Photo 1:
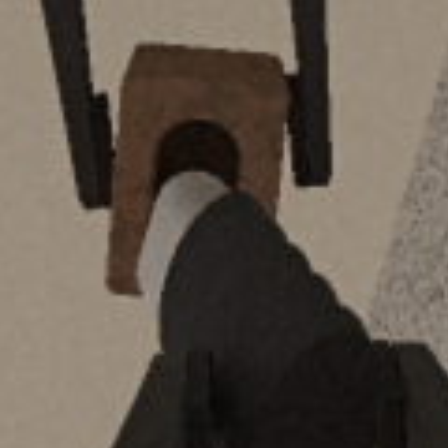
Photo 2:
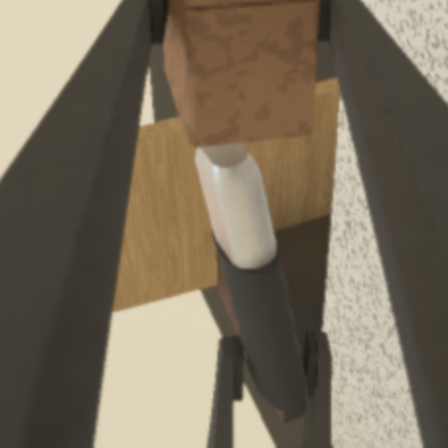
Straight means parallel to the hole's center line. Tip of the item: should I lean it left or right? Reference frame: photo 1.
Right.

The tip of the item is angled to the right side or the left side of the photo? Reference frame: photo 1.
It is angled to the left side.

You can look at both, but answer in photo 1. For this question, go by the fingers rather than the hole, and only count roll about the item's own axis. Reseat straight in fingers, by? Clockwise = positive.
-20°

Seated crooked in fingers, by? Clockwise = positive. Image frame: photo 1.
+20°

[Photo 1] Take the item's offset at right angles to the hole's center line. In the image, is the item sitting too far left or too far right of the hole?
Left

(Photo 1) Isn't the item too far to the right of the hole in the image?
No

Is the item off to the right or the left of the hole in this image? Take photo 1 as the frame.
The left

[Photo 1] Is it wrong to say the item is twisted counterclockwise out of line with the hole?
Yes

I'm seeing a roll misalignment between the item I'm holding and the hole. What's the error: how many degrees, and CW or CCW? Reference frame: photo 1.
12° CW

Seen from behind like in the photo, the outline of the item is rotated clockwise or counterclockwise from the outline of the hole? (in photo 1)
clockwise

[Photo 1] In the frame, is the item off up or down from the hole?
down

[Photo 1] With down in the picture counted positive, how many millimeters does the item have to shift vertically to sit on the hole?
-2.4 mm
